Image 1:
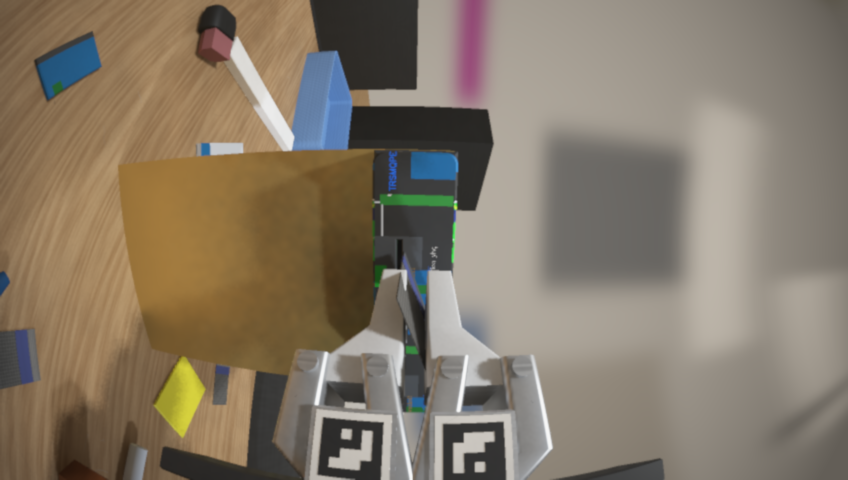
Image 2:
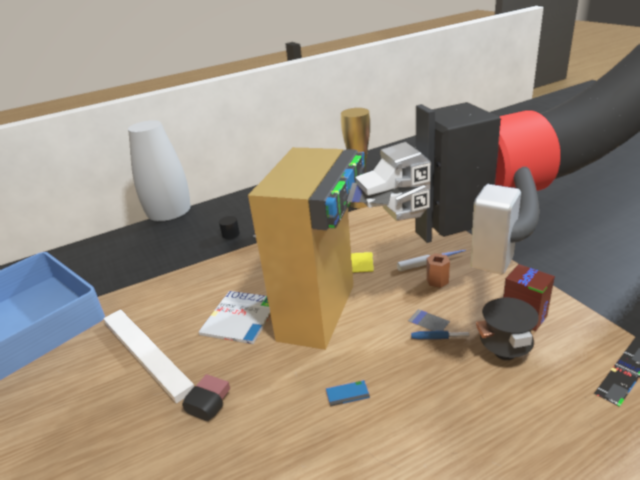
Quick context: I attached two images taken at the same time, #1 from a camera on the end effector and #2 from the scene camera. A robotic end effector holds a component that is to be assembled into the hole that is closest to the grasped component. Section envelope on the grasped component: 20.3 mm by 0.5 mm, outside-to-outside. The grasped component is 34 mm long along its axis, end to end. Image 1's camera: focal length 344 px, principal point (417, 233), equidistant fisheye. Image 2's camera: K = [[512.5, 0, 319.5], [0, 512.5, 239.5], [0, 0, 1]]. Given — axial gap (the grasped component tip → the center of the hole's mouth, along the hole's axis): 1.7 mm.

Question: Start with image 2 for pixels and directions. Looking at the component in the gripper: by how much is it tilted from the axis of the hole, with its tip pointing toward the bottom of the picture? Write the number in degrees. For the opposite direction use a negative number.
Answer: 0

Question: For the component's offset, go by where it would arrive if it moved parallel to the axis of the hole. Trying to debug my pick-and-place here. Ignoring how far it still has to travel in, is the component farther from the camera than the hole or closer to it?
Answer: Closer

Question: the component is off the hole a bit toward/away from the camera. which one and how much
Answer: toward, 1 mm

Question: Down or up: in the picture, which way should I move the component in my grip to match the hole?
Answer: down

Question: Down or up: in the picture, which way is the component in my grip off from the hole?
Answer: up

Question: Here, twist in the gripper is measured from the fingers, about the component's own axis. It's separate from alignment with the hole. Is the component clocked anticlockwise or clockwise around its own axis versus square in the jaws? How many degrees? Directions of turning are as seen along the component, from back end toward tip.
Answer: Anticlockwise, 20°

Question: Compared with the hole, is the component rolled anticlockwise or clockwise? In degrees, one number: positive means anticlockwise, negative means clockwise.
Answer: +20

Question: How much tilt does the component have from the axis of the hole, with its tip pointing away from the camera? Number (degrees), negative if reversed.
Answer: 0
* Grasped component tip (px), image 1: (414, 281)
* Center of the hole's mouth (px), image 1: (399, 273)
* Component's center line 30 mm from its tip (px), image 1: (412, 329)
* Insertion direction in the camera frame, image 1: [0.01, -0.24, 0.97]
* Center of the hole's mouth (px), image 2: (347, 198)
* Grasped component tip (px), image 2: (349, 192)
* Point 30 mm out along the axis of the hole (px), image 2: (384, 200)
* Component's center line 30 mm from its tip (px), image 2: (386, 194)
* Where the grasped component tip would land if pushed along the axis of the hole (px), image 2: (347, 191)
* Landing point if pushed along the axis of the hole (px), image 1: (414, 279)

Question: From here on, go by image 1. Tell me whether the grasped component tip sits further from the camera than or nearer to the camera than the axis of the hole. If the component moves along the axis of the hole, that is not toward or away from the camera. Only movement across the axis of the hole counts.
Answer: Further

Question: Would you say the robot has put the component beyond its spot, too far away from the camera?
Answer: Yes

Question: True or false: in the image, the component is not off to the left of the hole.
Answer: True
